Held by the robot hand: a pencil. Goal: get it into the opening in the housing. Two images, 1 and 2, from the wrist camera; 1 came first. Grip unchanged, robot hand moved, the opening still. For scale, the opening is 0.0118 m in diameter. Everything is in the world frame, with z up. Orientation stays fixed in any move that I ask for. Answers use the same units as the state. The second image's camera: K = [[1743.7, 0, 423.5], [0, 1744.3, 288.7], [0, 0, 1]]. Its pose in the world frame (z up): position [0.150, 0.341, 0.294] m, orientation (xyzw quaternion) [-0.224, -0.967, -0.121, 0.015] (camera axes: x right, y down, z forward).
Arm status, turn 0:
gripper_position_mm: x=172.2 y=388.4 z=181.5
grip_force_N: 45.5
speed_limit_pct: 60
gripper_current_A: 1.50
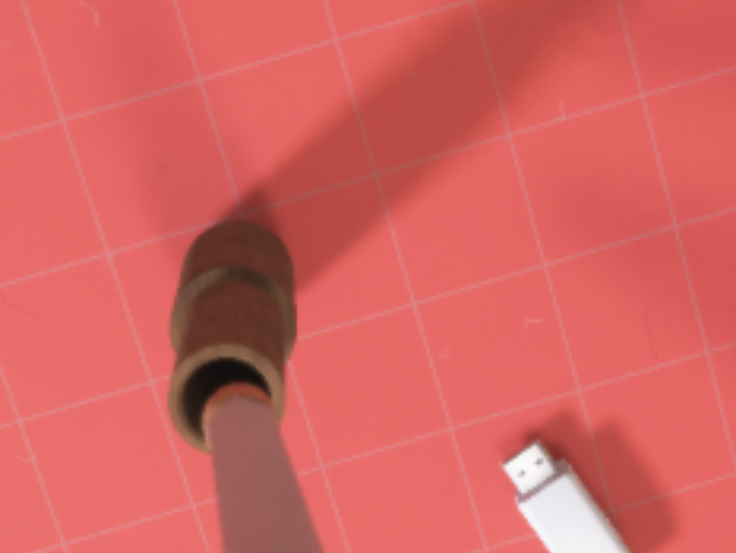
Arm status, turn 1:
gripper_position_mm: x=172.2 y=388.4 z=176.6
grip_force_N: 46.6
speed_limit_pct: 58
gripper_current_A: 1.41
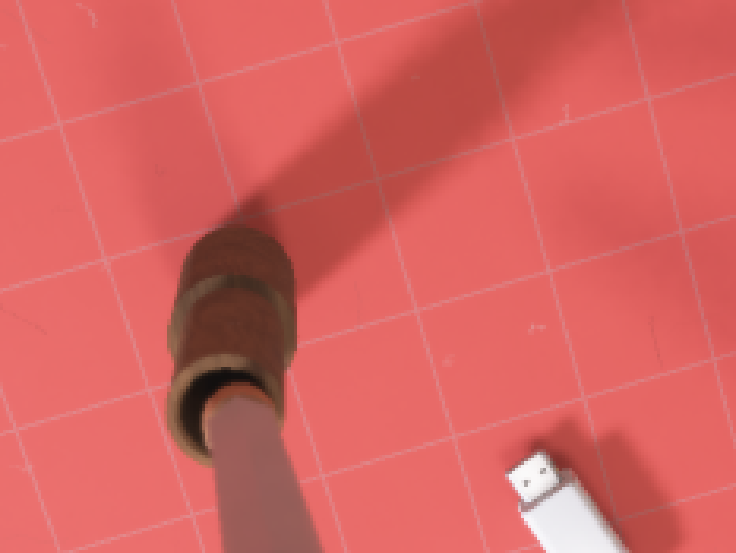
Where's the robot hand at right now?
x=172.2 y=388.4 z=176.6
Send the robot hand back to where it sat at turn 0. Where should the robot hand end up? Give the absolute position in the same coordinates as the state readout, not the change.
x=172.2 y=388.4 z=181.5
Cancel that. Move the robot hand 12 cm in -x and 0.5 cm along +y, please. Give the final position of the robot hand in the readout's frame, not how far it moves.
x=52.2 y=393.4 z=176.6
